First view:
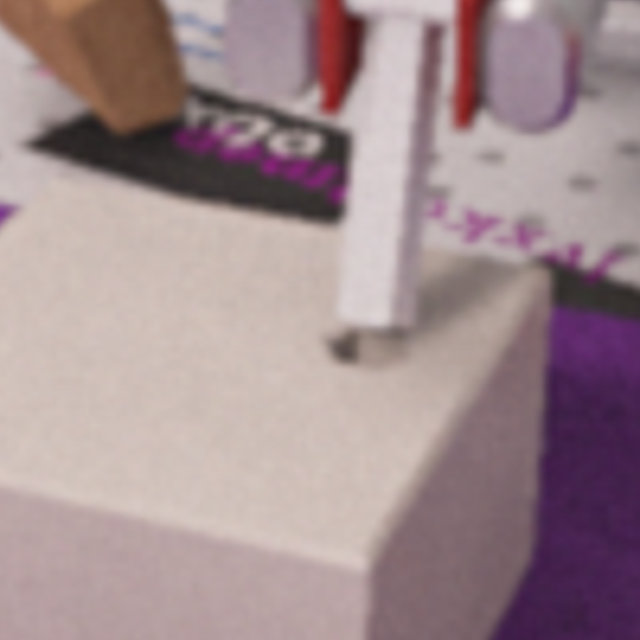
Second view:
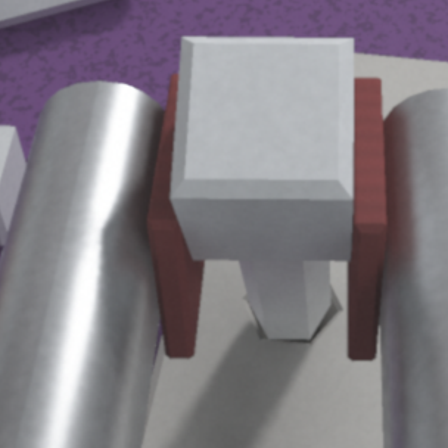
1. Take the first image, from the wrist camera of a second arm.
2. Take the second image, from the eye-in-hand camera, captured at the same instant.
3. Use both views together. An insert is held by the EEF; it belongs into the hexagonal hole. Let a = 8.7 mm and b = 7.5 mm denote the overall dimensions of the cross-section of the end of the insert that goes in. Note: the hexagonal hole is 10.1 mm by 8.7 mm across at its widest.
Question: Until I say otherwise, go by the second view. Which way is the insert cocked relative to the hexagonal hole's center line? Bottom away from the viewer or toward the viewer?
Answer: Away

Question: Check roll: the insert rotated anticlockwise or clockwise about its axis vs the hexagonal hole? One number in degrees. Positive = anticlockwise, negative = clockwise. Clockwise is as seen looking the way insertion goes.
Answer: 7

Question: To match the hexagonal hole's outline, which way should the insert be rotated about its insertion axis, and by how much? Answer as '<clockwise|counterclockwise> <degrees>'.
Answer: clockwise 7

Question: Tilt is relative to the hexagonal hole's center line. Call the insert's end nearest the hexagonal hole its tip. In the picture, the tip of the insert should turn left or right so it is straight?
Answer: left

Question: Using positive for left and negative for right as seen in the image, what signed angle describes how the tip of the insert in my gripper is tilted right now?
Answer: -2°

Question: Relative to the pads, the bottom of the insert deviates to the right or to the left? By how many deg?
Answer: Right, 1°

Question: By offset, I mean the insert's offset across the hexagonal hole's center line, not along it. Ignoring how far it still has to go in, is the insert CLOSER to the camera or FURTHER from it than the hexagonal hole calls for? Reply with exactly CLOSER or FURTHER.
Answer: CLOSER

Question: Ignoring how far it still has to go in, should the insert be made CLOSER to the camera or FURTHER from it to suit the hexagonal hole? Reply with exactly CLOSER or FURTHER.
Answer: FURTHER
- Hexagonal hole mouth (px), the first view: (369, 346)
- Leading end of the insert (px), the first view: (374, 320)
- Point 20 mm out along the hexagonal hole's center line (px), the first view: (375, 183)
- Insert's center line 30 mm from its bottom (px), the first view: (404, 52)
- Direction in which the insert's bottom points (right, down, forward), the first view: [-0.10, 0.99, 0.14]
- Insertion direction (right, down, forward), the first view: [0.00, 0.91, 0.41]
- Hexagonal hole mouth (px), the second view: (292, 304)
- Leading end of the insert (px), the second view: (290, 305)
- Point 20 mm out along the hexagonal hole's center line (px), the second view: (290, 191)
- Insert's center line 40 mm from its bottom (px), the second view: (271, 163)
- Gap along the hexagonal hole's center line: 2 mm
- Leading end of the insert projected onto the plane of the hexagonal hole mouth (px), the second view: (290, 317)
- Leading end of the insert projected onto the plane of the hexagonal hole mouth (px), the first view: (374, 339)

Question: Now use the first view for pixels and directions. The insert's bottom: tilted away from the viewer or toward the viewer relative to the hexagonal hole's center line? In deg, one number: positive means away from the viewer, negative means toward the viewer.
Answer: -17

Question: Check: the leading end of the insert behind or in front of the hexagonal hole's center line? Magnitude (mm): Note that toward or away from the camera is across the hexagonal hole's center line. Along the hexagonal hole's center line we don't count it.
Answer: Behind, 2 mm

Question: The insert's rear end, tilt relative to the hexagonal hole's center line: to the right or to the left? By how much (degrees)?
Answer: Right, 4°

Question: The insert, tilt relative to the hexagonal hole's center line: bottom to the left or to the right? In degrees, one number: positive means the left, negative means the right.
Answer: 4
